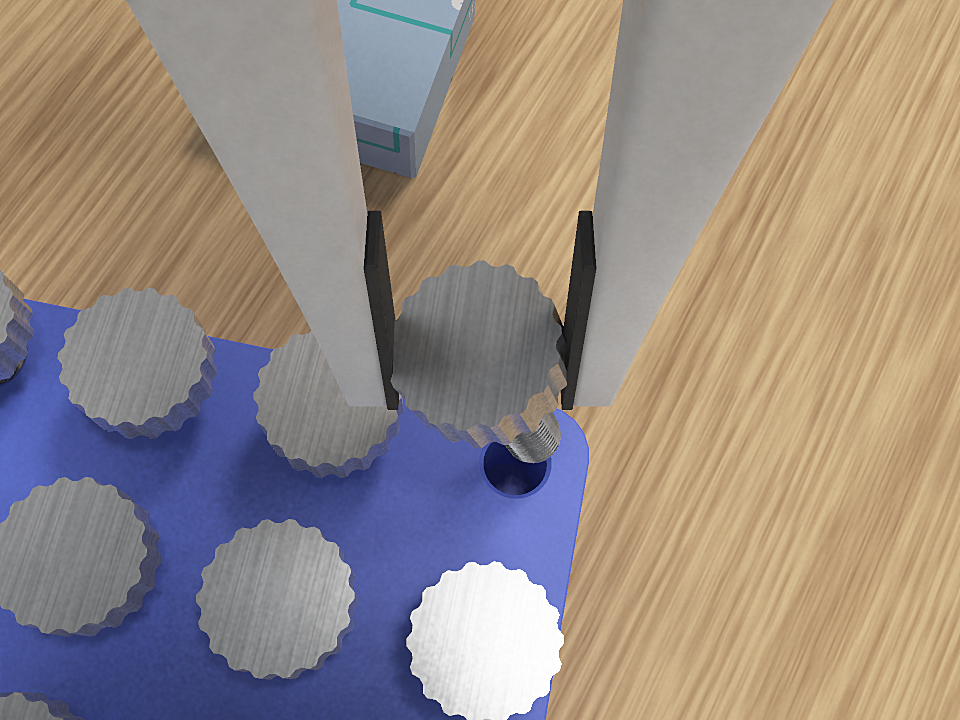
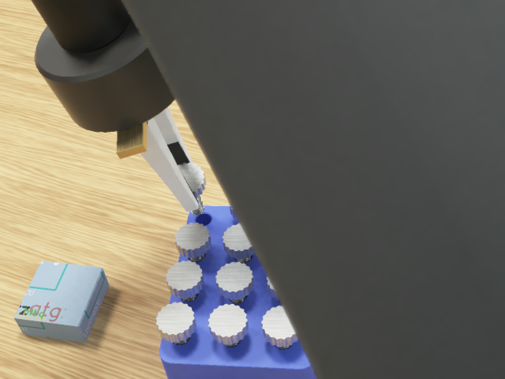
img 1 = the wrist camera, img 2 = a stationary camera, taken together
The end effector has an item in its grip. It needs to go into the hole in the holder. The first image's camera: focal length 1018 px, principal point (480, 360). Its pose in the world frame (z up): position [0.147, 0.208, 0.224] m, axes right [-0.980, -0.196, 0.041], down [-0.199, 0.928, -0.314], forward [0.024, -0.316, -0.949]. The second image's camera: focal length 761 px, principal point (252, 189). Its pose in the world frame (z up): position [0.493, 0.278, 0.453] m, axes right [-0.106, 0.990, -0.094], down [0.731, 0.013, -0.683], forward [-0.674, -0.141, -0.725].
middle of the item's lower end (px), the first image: (533, 436)
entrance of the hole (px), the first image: (515, 462)
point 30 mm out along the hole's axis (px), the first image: (529, 419)
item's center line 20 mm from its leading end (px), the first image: (511, 403)
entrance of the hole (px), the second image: (203, 219)
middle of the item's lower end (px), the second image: (197, 209)
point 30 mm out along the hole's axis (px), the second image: (197, 190)
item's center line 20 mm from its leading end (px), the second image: (193, 196)
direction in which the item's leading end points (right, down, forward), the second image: [0.10, 0.47, 0.88]
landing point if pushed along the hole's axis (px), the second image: (199, 216)
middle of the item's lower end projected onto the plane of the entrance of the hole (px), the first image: (530, 447)

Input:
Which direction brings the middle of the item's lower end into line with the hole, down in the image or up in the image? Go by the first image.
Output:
down

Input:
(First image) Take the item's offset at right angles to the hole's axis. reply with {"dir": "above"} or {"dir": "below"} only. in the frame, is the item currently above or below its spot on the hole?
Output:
{"dir": "above"}

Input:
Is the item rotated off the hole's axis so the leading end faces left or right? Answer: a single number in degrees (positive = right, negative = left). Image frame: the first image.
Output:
15

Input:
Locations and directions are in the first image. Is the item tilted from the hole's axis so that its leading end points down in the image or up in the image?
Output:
down

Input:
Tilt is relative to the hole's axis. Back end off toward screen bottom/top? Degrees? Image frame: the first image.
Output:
Toward screen top, 2°

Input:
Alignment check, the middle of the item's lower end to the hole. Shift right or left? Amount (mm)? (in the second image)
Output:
2.6 mm right

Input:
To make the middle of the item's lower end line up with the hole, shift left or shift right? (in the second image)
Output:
right
